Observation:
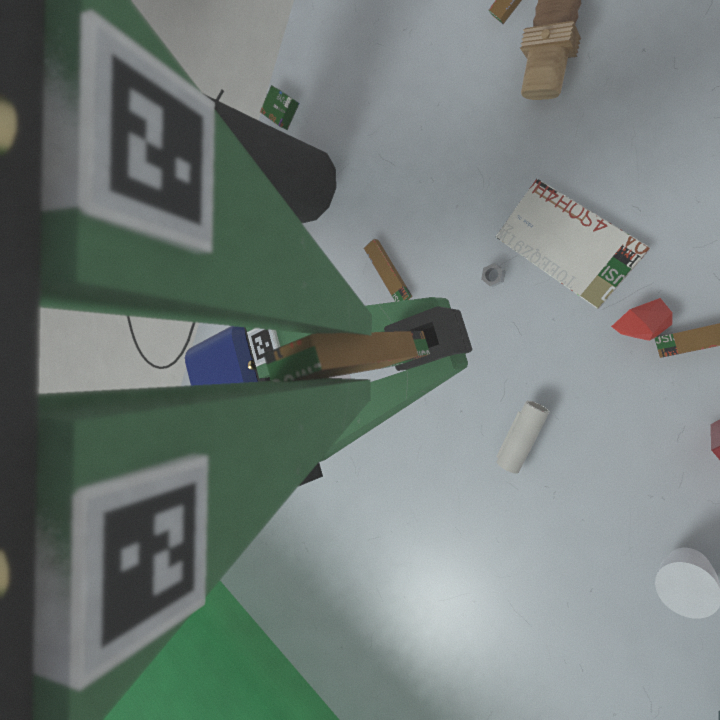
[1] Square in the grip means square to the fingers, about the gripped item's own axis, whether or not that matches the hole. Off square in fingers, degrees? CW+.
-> -19°

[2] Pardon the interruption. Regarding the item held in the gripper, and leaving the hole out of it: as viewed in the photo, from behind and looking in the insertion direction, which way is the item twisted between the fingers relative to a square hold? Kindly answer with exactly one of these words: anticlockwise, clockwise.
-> anticlockwise

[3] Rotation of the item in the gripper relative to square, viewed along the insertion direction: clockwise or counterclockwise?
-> Counterclockwise

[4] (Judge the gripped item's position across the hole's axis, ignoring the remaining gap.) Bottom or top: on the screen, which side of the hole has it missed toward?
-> bottom

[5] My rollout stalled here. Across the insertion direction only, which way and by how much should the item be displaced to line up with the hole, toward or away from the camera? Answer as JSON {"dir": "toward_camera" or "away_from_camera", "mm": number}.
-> {"dir": "away_from_camera", "mm": 3}

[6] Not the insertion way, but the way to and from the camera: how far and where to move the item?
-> 3 mm farther from the camera

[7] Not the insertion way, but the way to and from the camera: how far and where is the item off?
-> 3 mm too close to the camera
